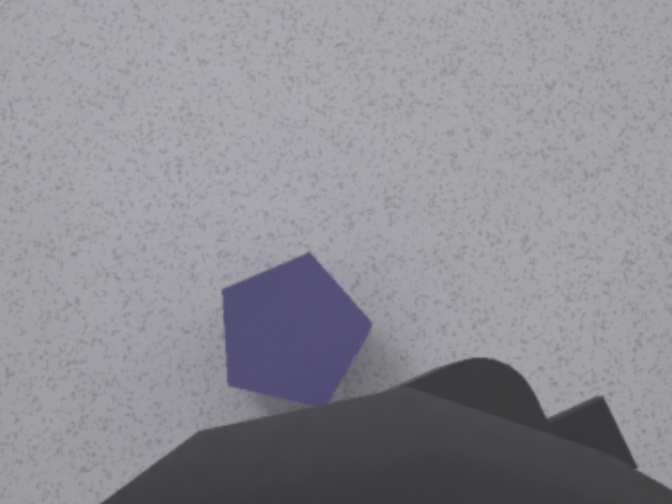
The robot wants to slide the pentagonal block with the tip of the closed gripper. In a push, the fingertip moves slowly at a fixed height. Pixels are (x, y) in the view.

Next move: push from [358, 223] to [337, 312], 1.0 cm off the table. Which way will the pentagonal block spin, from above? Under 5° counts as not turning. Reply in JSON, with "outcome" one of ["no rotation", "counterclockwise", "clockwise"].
{"outcome": "clockwise"}
